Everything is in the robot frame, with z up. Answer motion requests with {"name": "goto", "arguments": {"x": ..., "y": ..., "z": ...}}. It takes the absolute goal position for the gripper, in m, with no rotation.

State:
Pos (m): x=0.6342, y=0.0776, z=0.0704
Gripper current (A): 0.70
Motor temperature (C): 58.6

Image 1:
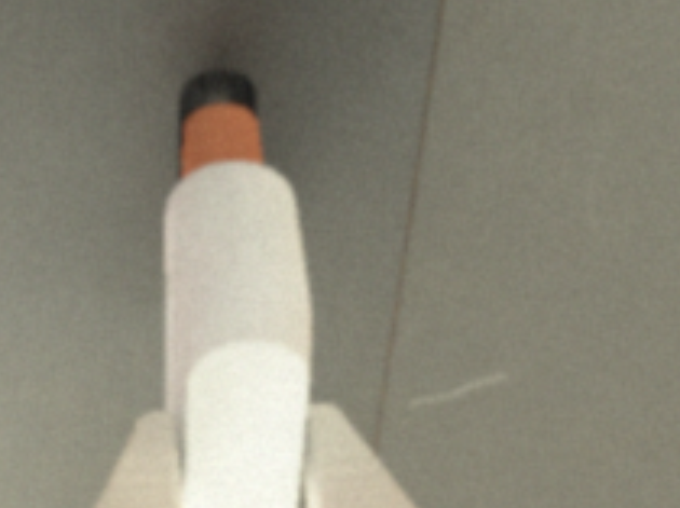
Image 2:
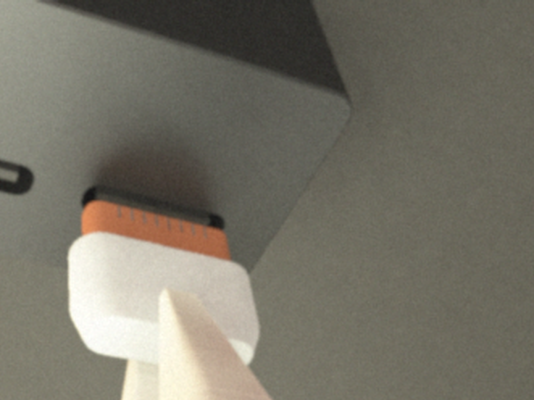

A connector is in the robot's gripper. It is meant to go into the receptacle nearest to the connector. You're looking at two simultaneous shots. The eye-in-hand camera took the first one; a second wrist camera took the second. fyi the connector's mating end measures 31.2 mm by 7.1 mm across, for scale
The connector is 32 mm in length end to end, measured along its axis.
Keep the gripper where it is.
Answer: {"name": "goto", "arguments": {"x": 0.6342, "y": 0.0776, "z": 0.0704}}
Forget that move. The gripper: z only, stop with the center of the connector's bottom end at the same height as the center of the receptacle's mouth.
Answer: {"name": "goto", "arguments": {"x": 0.6342, "y": 0.0776, "z": 0.0658}}
